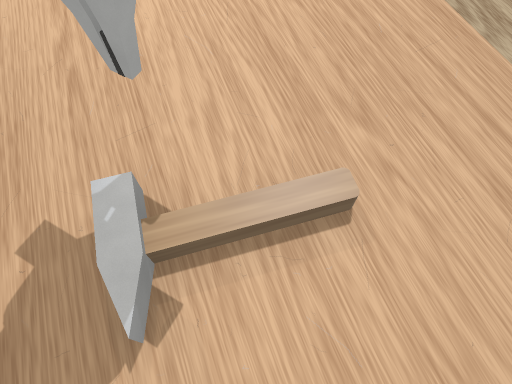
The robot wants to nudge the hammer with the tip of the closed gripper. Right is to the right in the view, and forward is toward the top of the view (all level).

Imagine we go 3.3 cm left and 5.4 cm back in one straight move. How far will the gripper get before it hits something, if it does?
All the way
